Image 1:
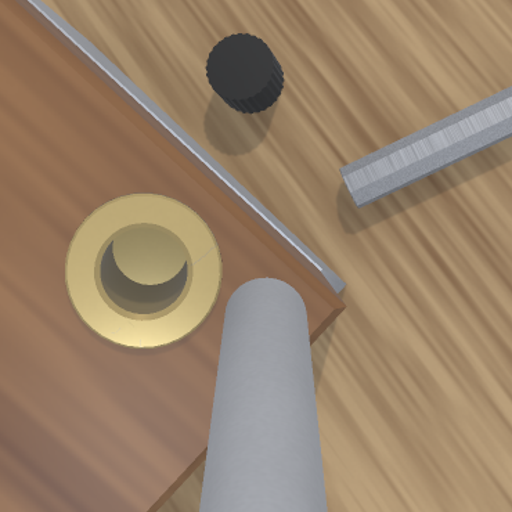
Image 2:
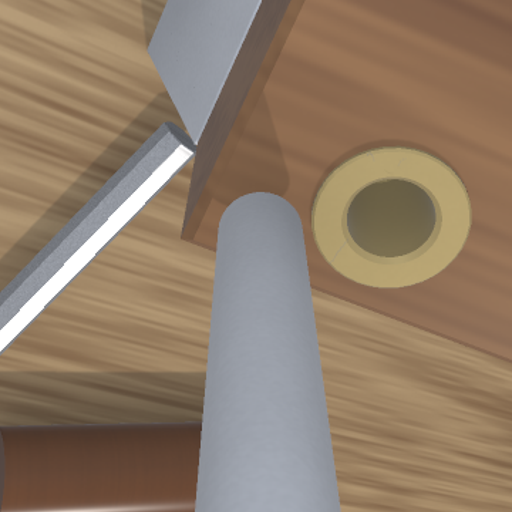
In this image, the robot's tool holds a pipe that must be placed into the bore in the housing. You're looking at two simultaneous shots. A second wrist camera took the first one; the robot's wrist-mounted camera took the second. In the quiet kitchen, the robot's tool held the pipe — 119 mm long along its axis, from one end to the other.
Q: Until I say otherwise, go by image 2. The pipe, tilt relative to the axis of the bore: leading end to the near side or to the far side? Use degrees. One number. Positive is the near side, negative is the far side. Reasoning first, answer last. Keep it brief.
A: Leading end at x=260, y=232
50 mm back along its center line: x=265, y=418
If it were straight, that would be at x=251, y=481
The difference has a component of 57.8 px to the near side
At about 7.73 px/mm, that's 57.8 / 7.73 = 7.5 mm
Its back end leans asin(7.5 / 50) = 9° that way, so its leading end points to the far side
Answer: -9

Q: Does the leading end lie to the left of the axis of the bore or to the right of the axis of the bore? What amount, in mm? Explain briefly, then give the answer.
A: Leading end at x=260, y=232, bore at x=391, y=221
Gap along the axis ≈ 3.1 mm
Pushed straight in, it lands at x=260, y=221
Its miss has a component of 130.5 px left
Scale that way ≈ 6.54 px/mm
Offset = 130.5 / 6.54 = 20.0 mm
Answer: Left, 20.0 mm

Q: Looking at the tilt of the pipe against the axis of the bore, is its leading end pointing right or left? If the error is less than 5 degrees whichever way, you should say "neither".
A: neither

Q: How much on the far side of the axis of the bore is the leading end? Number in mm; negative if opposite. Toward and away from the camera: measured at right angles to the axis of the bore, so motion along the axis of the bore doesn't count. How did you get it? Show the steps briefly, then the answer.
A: Leading end at x=260, y=232, bore at x=391, y=221
Gap along the axis ≈ 3.1 mm
Pushed straight in, it lands at x=260, y=221
Its miss has a component of 10.2 px to the near side
Scale that way ≈ 5.71 px/mm
Offset = 10.2 / 5.71 = 1.8 mm
Answer: -1.8
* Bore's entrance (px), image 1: x=143, y=271
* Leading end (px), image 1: x=265, y=316
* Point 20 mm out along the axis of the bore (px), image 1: x=136, y=297
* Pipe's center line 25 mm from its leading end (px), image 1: x=264, y=384
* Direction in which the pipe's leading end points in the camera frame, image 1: [0.02, -0.19, 0.98]
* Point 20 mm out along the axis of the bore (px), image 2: x=406, y=297
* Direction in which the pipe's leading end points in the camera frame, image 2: [-0.03, -0.22, 0.97]
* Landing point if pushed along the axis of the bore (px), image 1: x=264, y=312

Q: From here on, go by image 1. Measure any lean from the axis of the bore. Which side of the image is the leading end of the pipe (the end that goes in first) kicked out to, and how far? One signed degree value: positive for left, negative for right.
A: -5°

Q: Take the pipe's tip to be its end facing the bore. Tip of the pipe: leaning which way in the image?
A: Right

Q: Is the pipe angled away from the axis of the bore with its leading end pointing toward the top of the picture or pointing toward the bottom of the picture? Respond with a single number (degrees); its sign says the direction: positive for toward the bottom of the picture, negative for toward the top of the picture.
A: -8

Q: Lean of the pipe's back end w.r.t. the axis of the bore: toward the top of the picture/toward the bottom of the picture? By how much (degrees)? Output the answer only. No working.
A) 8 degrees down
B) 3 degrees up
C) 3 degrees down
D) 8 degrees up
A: A

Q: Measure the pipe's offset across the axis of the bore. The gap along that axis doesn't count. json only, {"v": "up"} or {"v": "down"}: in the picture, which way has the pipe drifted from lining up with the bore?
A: {"v": "down"}
